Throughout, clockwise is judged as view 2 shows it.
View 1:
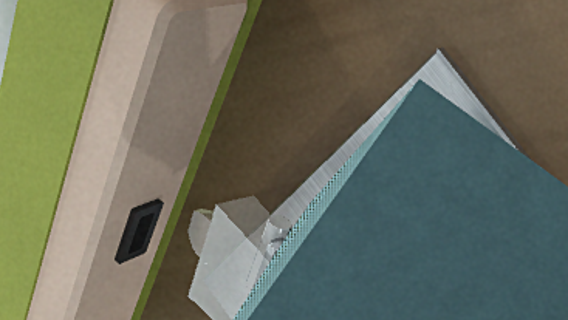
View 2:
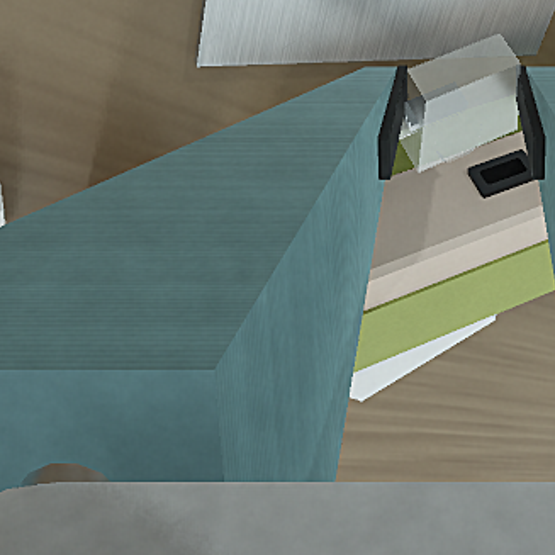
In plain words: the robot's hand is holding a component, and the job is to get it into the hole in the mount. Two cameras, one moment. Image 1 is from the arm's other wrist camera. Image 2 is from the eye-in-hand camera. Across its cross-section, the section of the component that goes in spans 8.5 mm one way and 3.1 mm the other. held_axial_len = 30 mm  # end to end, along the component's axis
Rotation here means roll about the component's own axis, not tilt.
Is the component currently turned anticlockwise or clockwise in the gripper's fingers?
anticlockwise
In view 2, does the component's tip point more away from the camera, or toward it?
away
